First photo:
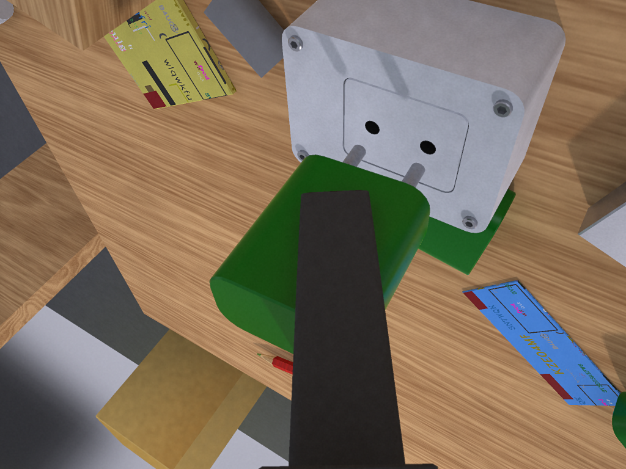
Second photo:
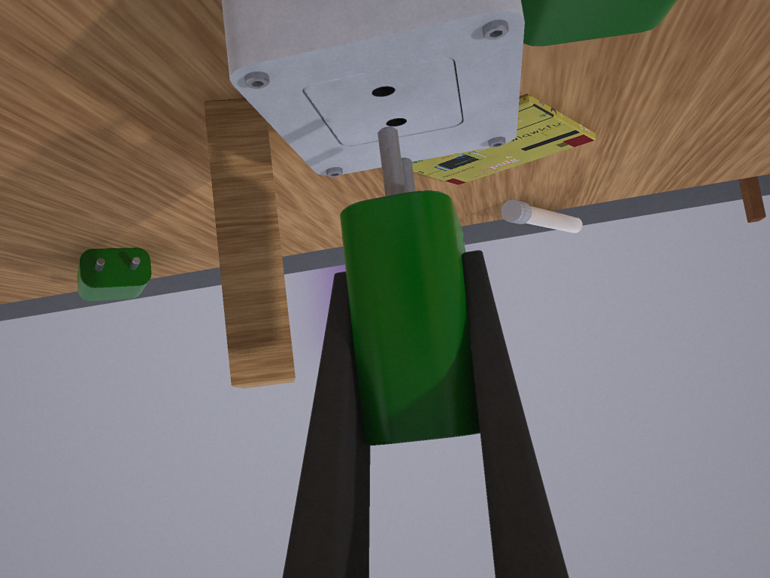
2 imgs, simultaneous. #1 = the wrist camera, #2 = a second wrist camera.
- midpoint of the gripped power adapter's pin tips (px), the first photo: (388, 158)
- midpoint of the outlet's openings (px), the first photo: (399, 137)
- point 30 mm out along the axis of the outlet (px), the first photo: (352, 200)
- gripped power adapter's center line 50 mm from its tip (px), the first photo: (308, 281)
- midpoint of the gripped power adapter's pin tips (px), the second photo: (395, 146)
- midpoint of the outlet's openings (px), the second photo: (390, 107)
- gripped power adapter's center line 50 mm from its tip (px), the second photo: (423, 364)
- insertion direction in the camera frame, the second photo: [-0.13, -0.98, 0.14]
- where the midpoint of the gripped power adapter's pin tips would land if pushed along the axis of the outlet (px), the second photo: (389, 105)
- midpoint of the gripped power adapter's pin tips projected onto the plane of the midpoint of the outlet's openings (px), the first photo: (403, 139)
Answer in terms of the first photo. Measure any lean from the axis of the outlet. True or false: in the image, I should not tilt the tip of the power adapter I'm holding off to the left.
True
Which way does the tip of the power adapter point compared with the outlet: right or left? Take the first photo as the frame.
Left
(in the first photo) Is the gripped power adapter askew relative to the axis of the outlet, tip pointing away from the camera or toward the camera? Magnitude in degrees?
away, 1.3°
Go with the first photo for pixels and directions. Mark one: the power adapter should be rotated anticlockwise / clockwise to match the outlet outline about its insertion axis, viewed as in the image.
clockwise
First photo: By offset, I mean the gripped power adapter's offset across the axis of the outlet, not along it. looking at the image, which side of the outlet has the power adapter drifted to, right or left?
right
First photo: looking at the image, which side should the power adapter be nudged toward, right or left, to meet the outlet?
left
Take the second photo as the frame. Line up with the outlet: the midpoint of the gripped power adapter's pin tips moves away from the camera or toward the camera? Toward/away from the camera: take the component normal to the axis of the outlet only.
away
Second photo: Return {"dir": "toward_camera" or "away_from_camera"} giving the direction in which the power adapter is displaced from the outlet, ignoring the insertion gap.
{"dir": "toward_camera"}
